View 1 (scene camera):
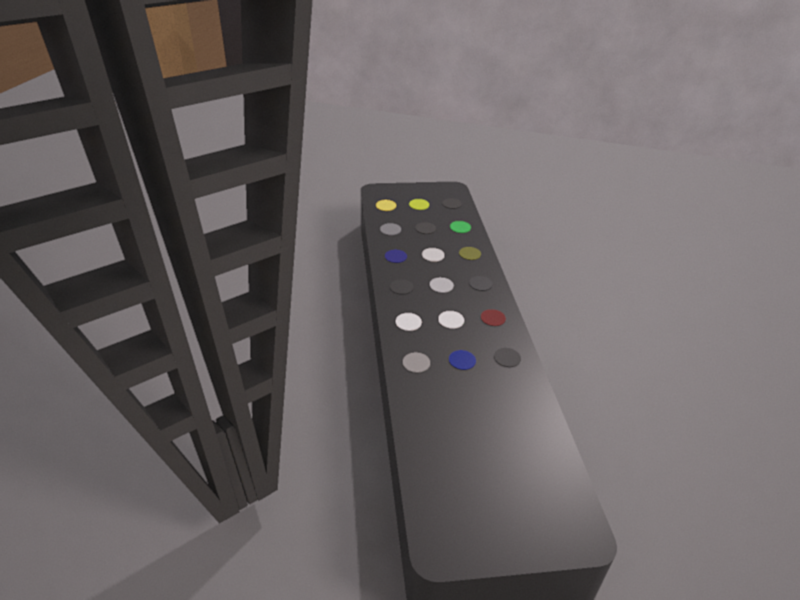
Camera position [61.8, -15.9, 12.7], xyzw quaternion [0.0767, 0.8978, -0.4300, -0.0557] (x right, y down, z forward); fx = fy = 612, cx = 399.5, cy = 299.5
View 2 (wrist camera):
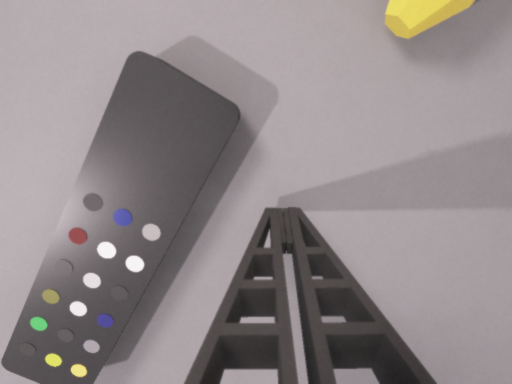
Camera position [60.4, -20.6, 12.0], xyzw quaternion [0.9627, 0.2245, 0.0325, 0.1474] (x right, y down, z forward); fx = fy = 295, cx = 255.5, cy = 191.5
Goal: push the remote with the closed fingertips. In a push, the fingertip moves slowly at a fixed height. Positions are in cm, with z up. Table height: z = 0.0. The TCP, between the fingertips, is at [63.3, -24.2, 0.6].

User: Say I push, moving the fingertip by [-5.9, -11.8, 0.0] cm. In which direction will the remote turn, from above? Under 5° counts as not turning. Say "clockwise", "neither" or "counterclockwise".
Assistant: clockwise

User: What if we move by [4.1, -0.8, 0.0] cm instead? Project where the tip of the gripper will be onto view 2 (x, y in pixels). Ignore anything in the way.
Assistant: [356, 267]

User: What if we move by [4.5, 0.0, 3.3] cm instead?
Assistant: [410, 306]

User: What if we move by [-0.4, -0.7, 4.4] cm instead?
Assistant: [268, 287]
